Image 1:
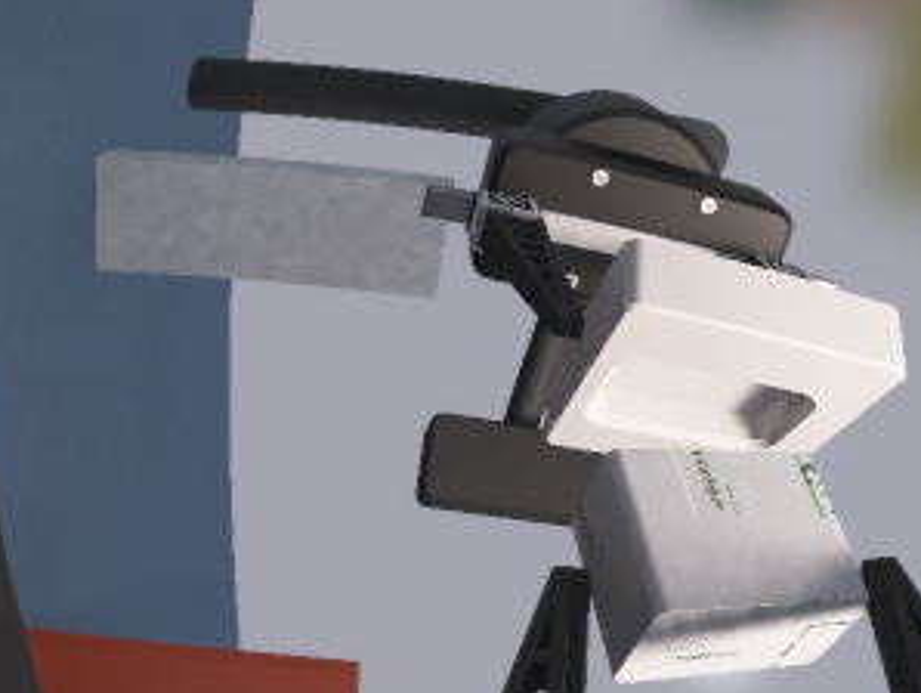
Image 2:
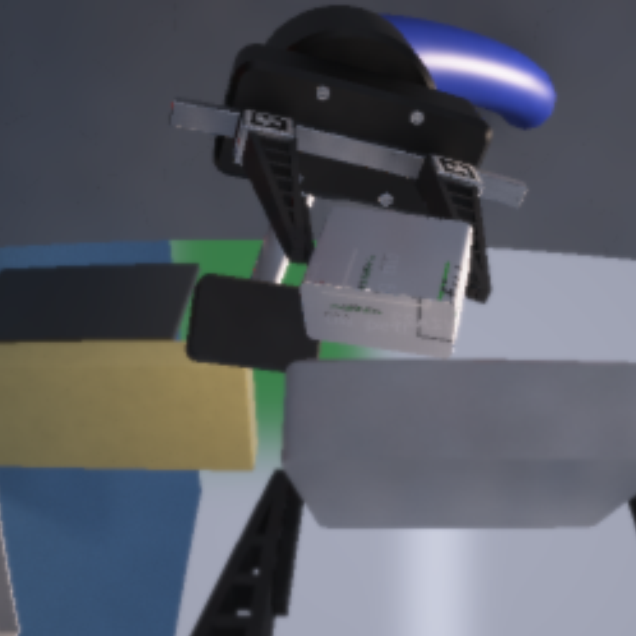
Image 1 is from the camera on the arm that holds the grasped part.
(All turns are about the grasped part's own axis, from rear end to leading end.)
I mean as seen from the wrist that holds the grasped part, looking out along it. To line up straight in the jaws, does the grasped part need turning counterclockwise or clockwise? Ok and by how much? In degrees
Counterclockwise, 22°
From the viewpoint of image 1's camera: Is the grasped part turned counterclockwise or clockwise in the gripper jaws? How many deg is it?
Clockwise, 22°
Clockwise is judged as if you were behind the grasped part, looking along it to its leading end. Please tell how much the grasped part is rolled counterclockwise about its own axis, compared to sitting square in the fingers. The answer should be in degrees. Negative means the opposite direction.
-22
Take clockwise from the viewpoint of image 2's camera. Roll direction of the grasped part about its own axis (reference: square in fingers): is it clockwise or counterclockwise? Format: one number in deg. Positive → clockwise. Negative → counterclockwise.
-22
